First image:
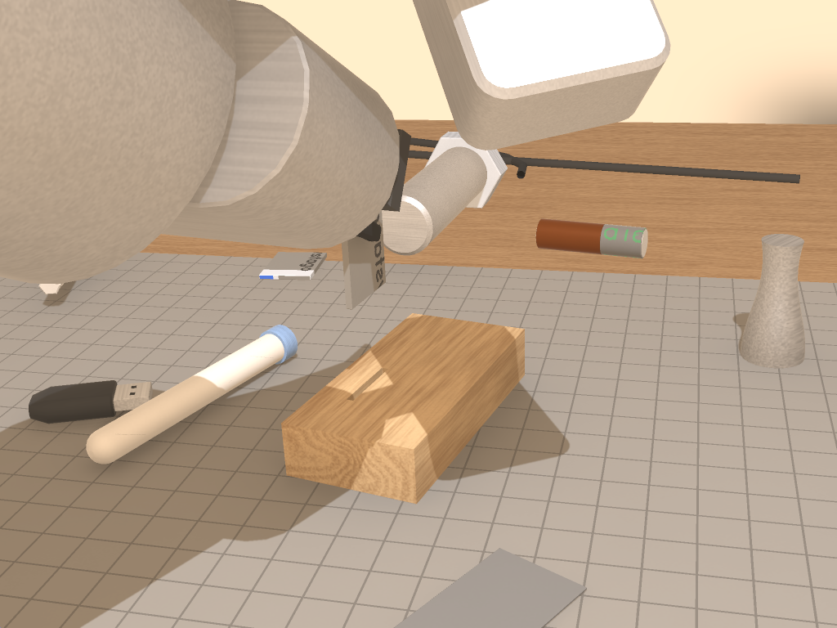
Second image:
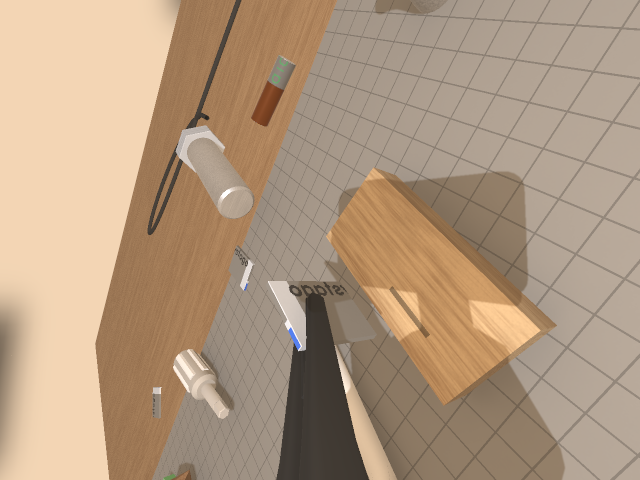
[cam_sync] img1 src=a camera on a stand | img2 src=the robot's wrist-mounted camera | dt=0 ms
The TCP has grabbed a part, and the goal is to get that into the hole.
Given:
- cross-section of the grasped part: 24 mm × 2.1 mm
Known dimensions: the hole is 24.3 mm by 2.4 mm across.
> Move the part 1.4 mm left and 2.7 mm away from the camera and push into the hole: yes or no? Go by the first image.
No. That move goes the wrong way. Shift the part 1.4 mm left and 2.7 mm toward the camera. Then guide it straight in.
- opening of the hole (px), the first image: (367,383)
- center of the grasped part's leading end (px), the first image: (366,295)
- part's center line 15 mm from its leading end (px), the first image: (363,249)
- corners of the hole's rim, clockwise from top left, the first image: (346,399), (381,367), (388,368), (353,400)
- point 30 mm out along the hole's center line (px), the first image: (362,296)
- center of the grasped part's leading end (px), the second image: (355,308)
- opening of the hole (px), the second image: (408,310)
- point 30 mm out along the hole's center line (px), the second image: (358,315)
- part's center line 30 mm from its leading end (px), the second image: (287,313)
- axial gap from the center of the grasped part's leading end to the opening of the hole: 29.1 mm
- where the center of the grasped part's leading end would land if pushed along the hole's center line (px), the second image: (403,305)
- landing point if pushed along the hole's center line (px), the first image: (372,379)
